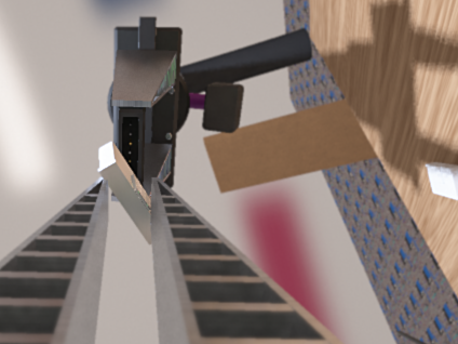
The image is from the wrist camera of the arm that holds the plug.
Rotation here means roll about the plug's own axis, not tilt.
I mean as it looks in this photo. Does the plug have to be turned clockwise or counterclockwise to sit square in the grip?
Clockwise

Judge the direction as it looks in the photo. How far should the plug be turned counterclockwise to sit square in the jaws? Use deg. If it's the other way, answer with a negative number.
-31

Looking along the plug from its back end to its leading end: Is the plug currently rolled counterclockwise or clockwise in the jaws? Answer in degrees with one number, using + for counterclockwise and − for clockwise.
31
